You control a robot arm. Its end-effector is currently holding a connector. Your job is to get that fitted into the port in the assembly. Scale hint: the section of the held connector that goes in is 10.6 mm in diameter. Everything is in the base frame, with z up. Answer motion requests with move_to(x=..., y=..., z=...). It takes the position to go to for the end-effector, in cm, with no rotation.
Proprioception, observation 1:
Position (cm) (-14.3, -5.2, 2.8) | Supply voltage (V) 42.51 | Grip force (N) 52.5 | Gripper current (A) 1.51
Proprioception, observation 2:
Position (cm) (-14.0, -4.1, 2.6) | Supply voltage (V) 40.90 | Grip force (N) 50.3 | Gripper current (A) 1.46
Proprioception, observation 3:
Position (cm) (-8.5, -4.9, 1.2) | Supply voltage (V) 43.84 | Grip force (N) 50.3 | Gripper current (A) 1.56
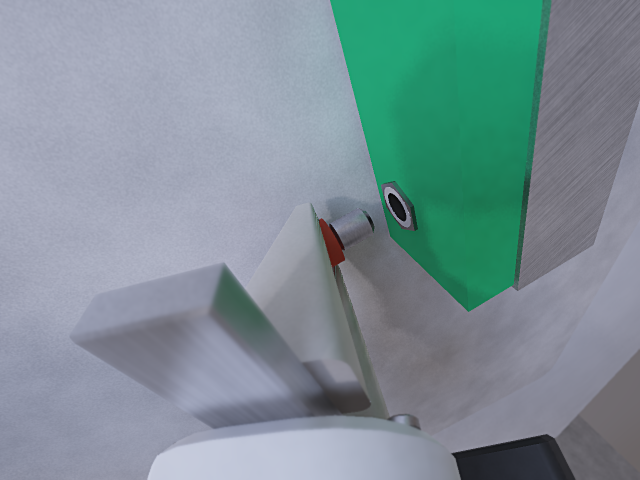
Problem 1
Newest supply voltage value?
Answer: 43.84 V
